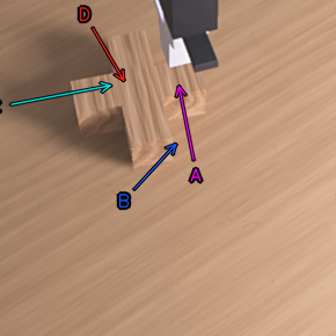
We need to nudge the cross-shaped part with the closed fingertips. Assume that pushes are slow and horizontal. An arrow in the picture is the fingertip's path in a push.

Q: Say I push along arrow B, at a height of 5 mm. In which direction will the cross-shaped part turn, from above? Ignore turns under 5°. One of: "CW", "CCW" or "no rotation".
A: CCW
